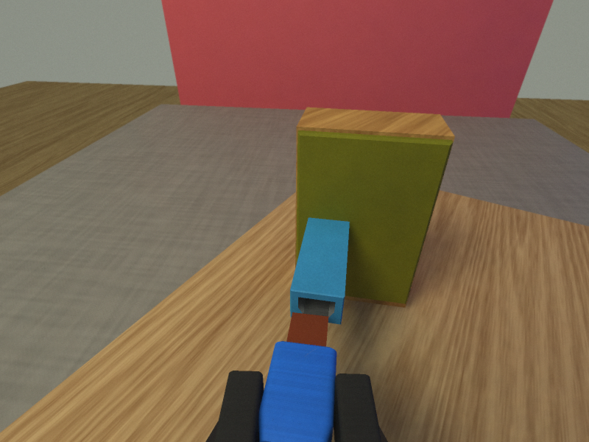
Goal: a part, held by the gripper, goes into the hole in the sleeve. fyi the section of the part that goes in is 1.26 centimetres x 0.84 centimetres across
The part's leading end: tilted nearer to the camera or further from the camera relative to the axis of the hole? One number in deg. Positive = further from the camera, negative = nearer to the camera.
+3

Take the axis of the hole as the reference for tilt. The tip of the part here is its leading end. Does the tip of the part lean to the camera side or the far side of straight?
It leans to the far side, by 3°.

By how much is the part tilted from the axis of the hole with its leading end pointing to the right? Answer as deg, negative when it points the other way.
-1

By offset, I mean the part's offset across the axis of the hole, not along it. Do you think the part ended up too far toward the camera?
No

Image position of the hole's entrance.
(316, 308)

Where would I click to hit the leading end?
(310, 322)

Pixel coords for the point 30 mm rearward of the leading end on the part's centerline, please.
(298, 406)

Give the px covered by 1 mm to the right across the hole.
2.9

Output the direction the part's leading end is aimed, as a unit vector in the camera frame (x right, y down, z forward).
[0.15, -0.51, 0.84]

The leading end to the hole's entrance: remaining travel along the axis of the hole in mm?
2.6 mm

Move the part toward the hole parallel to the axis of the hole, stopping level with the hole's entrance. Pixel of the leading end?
(311, 316)
